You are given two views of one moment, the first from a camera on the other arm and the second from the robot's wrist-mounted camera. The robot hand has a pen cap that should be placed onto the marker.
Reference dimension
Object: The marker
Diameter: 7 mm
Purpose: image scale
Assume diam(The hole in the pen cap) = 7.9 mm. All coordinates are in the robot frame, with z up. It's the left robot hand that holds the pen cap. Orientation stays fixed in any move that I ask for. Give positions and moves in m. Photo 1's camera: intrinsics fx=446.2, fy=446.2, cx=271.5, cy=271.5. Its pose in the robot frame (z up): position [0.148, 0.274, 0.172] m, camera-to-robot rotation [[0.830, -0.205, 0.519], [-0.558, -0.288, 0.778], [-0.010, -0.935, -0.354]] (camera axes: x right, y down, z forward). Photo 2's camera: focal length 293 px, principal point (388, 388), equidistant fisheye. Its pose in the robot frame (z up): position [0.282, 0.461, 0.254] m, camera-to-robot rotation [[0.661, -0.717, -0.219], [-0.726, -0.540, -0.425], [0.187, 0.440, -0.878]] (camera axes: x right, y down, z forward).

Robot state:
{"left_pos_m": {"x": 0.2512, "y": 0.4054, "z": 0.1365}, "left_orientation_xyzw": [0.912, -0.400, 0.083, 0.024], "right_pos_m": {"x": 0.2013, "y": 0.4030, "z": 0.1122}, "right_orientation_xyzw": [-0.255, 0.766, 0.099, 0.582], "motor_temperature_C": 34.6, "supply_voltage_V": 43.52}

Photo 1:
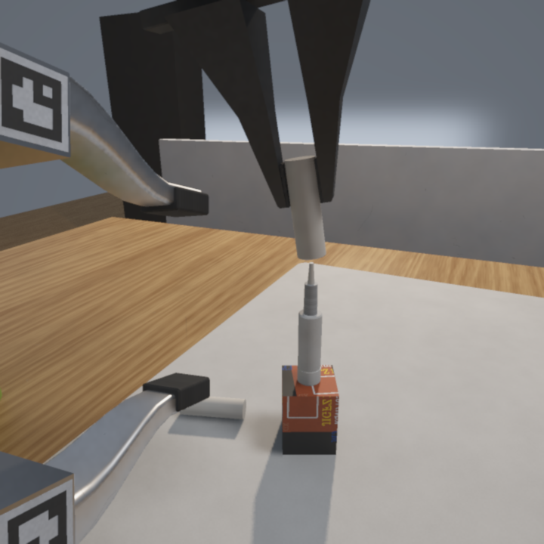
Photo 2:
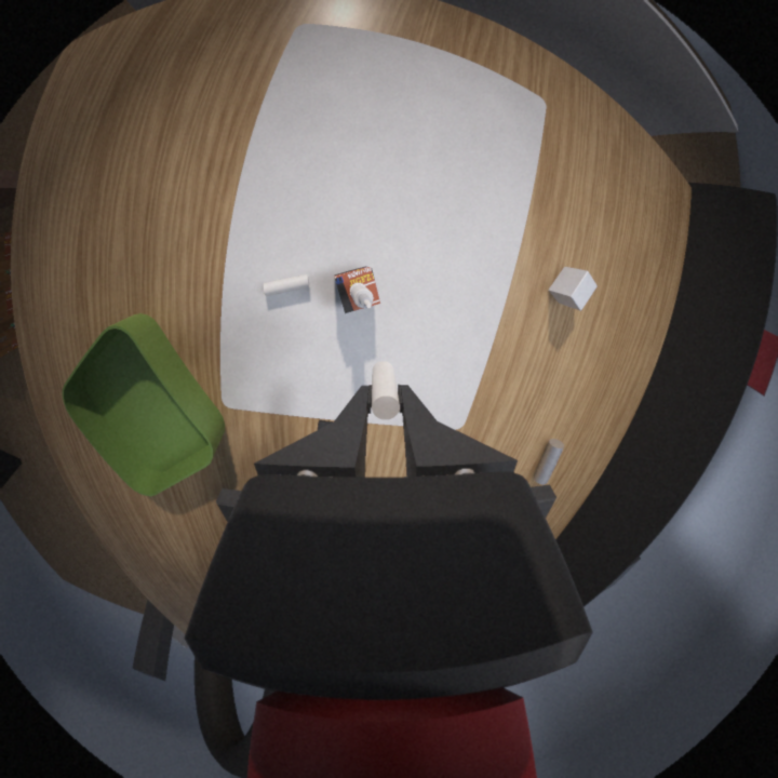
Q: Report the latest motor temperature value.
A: 34.6 C

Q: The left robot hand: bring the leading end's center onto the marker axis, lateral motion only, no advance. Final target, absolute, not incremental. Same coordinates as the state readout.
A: {"x": 0.2714, "y": 0.4303, "z": 0.1365}
